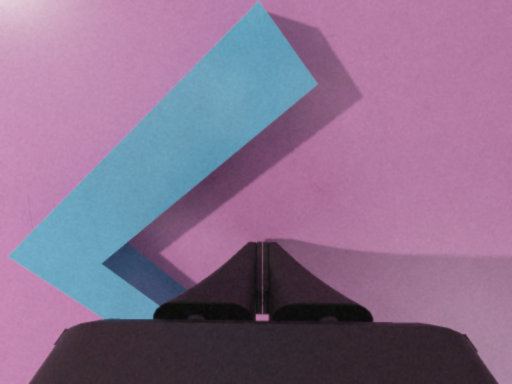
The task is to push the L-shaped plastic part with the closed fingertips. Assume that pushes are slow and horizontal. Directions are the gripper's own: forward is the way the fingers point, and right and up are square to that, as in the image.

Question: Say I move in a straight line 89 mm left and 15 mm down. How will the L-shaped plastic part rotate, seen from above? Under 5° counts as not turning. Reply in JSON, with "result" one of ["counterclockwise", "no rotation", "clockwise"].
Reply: {"result": "clockwise"}
